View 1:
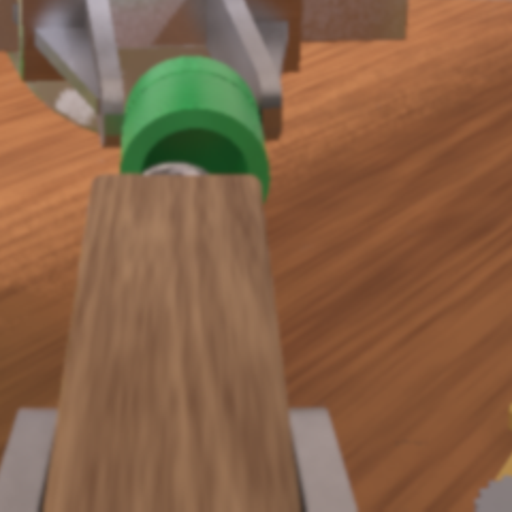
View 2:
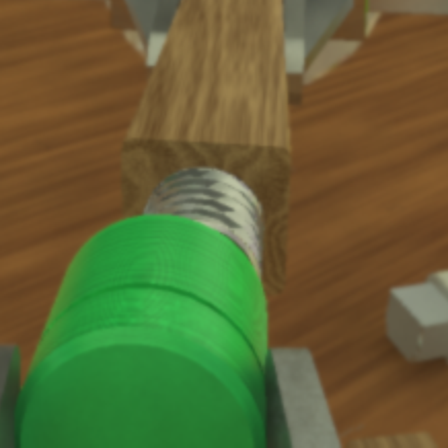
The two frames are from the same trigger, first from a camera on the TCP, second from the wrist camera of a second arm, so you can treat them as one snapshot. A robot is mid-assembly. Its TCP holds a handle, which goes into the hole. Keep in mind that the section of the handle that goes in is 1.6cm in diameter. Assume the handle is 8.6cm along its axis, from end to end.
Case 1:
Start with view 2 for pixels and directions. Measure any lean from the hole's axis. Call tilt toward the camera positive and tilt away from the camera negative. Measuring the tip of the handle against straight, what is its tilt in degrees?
-5.7°
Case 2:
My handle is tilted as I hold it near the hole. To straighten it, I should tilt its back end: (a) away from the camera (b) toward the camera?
a
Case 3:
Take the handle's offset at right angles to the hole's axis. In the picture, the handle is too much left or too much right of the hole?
Too much right
